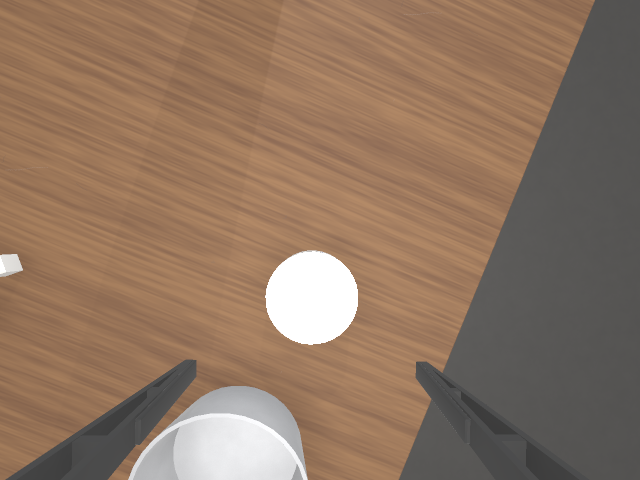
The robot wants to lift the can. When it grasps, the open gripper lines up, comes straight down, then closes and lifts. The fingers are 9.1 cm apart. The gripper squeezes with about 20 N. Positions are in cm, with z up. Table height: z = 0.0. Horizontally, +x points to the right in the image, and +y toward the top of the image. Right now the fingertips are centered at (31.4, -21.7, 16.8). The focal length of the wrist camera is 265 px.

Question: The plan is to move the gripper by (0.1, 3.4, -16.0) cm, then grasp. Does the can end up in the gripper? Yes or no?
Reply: No

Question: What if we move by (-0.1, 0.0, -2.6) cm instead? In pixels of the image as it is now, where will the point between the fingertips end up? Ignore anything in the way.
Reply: (306, 343)

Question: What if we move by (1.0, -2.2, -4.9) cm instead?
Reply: (325, 364)

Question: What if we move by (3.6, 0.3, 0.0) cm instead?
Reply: (394, 360)

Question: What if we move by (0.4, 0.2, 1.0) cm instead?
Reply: (317, 375)

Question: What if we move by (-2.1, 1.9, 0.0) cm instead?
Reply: (256, 323)

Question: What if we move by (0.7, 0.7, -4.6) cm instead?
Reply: (319, 319)

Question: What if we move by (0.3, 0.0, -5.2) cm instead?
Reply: (312, 327)

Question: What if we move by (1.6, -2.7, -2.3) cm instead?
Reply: (339, 398)
